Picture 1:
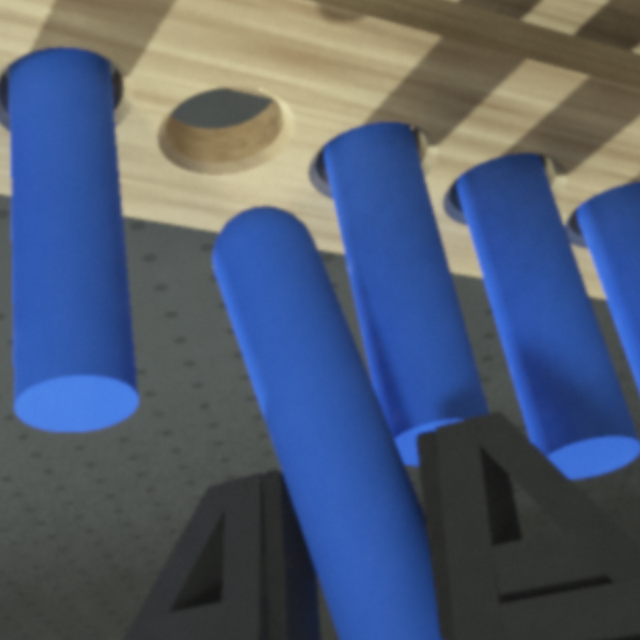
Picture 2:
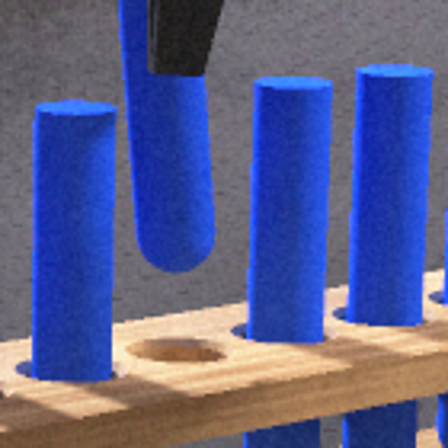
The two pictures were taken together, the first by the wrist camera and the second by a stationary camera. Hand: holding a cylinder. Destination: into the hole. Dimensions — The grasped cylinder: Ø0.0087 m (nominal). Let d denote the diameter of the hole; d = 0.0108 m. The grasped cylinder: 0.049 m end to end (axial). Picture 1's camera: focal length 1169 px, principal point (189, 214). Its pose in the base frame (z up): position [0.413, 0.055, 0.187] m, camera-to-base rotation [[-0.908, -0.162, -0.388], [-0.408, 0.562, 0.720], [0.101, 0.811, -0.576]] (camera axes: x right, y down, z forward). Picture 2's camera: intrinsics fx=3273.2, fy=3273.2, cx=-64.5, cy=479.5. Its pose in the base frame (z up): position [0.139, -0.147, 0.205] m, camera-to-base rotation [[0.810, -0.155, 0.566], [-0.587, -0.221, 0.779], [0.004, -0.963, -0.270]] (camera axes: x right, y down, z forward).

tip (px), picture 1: (249, 216)
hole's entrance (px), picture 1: (226, 132)
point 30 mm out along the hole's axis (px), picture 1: (273, 440)
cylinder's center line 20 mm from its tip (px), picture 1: (327, 426)
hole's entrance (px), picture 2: (180, 350)
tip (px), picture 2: (178, 270)
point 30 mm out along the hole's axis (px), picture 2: (187, 83)
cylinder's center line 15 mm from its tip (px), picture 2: (169, 141)
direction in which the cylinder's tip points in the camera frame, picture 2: [0.10, 0.91, 0.40]
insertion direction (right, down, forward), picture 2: [0.00, 0.96, 0.27]
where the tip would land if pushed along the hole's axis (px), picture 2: (176, 351)
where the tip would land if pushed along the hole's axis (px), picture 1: (236, 132)
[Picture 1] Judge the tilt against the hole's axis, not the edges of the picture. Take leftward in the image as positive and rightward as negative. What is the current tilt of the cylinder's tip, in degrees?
9°
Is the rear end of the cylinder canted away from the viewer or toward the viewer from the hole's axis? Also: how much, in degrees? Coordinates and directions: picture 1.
away, 2 degrees
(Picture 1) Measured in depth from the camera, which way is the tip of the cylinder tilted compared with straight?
Toward the camera
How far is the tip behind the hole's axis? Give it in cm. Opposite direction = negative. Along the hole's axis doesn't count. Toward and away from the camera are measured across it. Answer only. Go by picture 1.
0.02
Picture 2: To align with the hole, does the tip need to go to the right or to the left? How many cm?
right, 0.05 cm
